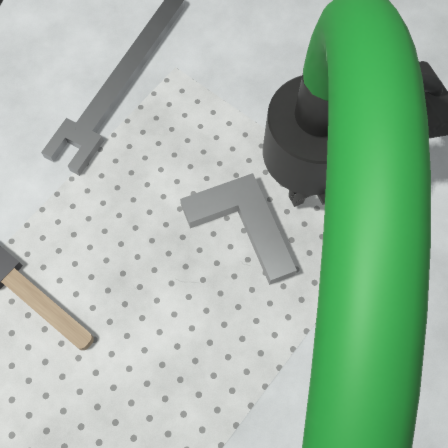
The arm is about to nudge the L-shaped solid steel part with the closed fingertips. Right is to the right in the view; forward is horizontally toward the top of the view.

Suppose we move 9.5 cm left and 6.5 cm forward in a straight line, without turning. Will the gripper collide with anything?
Yes
